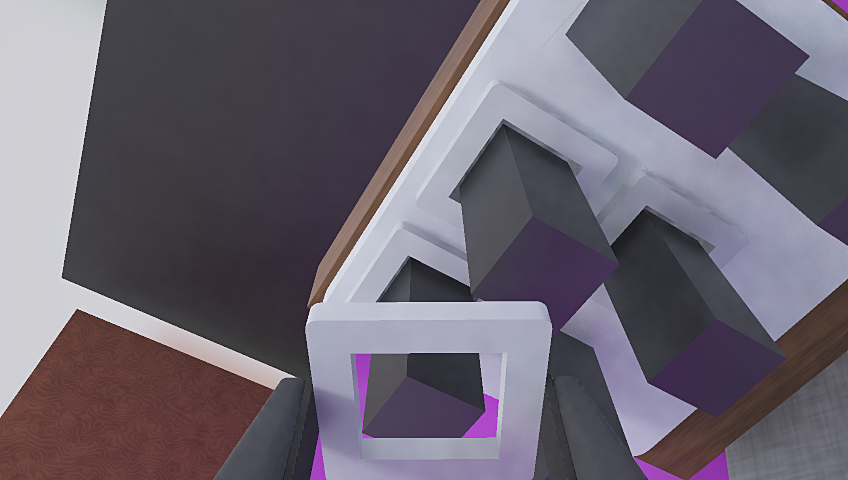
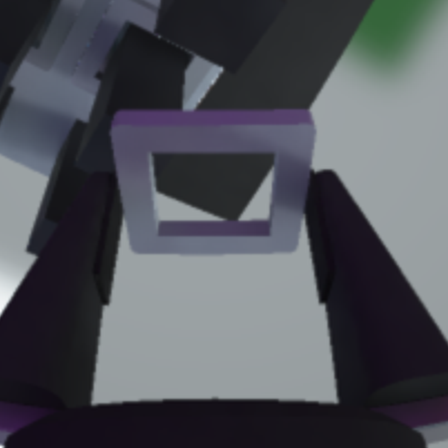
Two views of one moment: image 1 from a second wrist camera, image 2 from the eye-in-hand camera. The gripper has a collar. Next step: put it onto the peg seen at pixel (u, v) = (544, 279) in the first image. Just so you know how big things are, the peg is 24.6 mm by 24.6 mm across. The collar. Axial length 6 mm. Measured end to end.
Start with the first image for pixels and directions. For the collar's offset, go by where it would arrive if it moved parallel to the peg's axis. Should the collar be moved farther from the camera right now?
No
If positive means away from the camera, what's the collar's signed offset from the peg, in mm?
+7.8 mm
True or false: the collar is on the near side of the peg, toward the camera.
False
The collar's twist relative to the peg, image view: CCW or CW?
CCW
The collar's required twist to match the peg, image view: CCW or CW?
CW
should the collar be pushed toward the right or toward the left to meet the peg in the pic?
toward the right
